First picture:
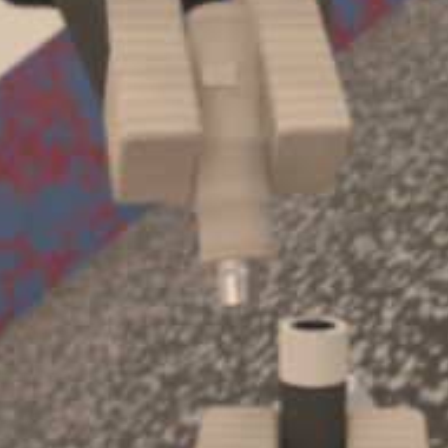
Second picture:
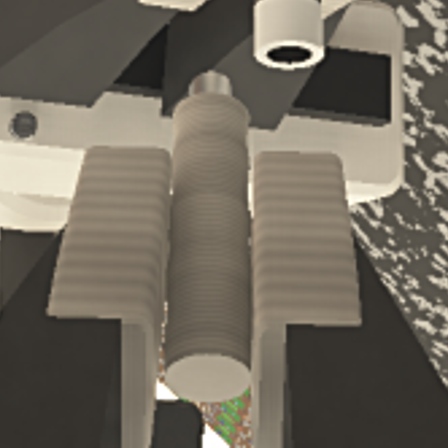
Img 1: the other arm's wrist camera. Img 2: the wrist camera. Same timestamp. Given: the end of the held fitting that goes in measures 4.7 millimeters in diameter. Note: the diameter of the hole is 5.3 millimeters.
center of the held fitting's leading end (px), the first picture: (240, 306)
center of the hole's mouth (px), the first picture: (313, 325)
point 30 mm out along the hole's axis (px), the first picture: (315, 63)
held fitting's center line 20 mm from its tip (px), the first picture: (228, 133)
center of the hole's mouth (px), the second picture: (289, 54)
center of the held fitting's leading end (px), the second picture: (211, 85)
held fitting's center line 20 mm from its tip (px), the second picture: (209, 236)
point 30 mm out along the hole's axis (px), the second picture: (296, 336)
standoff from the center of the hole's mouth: 3.1 mm
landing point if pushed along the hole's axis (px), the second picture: (211, 59)
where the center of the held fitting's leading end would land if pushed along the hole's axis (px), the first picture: (240, 334)
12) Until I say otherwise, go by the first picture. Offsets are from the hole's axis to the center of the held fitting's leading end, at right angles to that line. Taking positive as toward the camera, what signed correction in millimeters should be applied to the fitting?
-3.8 mm
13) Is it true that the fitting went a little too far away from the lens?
No
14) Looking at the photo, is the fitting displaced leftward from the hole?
Yes
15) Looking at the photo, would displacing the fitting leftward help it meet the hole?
No
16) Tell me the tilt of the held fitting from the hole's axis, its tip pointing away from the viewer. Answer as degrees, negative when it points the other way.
-20
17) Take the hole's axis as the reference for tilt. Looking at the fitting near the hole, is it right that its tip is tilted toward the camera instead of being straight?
Yes
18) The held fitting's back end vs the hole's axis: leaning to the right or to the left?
left
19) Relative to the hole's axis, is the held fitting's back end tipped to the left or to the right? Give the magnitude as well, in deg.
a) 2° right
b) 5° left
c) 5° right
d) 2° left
b
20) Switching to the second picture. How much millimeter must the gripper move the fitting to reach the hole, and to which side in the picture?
9.0 mm to the right
